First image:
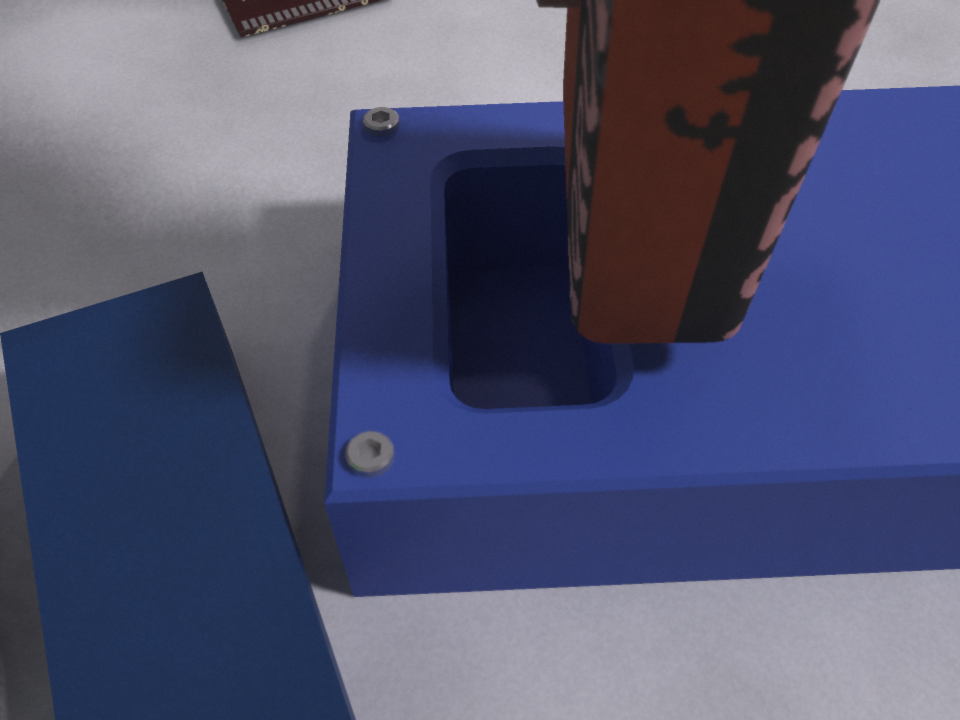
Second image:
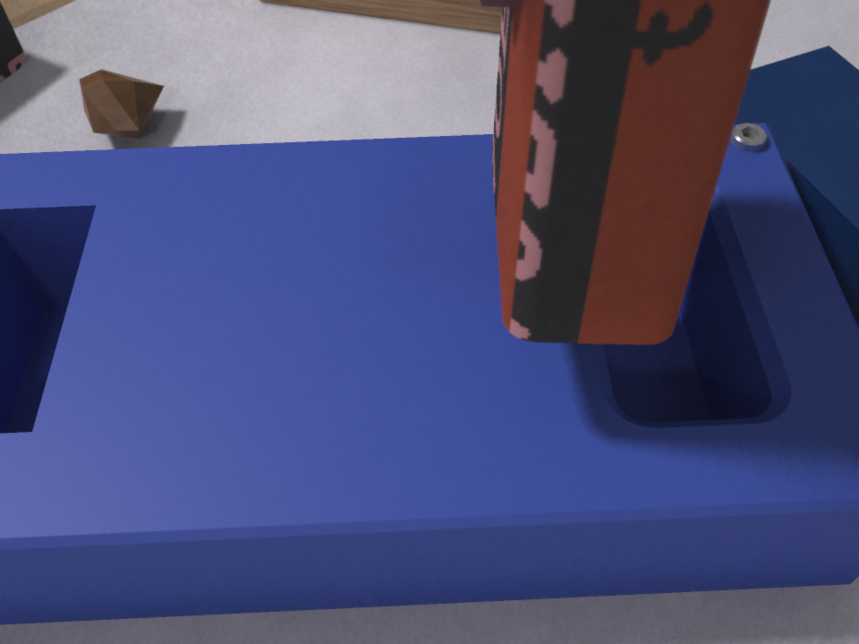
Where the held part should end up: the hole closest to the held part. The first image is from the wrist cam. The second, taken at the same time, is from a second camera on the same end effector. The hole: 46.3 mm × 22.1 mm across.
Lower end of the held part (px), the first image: (646, 192)
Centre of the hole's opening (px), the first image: (523, 264)
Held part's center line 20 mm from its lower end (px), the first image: (667, 82)
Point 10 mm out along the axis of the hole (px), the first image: (525, 213)
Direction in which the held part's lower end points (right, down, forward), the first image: [0.04, 0.46, 0.89]
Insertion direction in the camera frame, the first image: [0.02, 0.60, 0.80]
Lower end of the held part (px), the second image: (571, 229)
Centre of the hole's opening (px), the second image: (666, 281)
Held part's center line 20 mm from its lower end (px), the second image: (592, 98)
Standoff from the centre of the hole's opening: 12.6 mm
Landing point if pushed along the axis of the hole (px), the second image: (561, 287)
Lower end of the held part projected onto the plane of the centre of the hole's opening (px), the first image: (635, 258)
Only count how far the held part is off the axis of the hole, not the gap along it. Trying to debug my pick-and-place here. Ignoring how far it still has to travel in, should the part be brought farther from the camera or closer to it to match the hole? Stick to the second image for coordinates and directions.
Farther
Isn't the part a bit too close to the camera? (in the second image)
Yes
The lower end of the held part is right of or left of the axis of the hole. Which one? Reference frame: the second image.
Left
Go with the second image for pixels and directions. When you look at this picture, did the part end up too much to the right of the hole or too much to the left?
left
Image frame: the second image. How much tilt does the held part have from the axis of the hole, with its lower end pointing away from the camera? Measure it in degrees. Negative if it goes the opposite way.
-10
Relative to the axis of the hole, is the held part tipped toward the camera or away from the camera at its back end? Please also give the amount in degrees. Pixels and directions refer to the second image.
10° away
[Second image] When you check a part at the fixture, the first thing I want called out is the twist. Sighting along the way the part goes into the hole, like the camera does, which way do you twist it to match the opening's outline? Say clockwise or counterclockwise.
counterclockwise
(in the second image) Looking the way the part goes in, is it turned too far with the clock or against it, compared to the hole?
With it
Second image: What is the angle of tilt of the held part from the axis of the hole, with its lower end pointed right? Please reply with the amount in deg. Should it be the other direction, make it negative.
2
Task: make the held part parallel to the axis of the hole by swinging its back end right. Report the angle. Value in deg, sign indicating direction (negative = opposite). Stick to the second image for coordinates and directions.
2
